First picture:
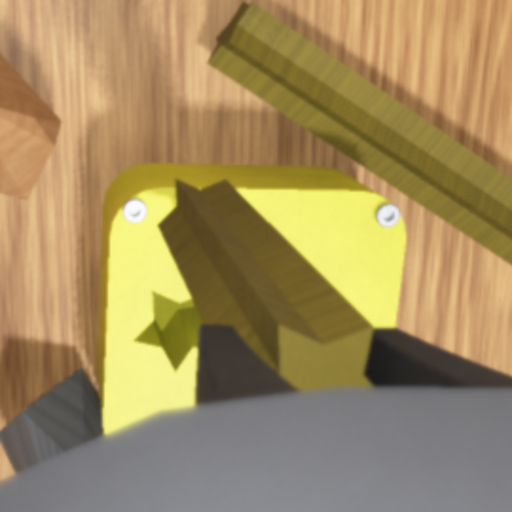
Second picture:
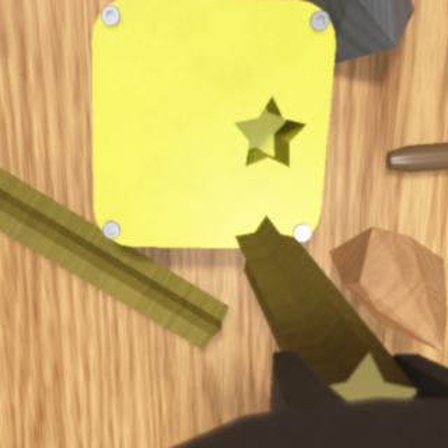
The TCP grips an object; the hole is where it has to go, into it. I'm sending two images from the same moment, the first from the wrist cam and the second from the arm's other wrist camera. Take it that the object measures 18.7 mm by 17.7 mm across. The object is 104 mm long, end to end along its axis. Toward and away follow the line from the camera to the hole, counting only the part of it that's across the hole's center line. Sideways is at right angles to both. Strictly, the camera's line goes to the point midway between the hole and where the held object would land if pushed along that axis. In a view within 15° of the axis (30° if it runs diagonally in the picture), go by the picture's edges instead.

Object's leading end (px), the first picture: [198, 212]
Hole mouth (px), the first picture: [178, 328]
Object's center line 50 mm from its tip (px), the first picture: [239, 271]
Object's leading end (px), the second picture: [264, 245]
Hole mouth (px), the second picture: [269, 135]
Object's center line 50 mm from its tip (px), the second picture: [297, 300]
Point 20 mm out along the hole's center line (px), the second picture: [281, 142]
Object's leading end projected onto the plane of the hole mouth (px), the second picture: [258, 237]
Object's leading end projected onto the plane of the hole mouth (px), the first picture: [191, 202]
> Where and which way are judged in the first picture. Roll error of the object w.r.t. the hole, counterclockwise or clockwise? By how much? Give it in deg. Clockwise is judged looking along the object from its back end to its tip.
0.0°
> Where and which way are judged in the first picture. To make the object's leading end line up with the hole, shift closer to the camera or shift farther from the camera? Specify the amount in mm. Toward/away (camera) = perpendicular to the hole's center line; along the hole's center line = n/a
Farther, 27.3 mm
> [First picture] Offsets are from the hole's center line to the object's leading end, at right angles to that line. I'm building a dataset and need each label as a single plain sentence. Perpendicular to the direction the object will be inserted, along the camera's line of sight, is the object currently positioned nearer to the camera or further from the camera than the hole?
It is positioned nearer to the camera.
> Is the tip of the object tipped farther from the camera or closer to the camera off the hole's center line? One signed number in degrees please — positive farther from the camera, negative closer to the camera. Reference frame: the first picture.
1.4
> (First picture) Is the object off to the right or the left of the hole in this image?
The right
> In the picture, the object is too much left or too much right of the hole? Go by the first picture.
Too much right
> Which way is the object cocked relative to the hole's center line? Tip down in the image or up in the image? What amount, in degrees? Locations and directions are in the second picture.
Up, 1.3°
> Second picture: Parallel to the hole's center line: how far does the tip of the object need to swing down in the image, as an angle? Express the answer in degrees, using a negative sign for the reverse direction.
1.3
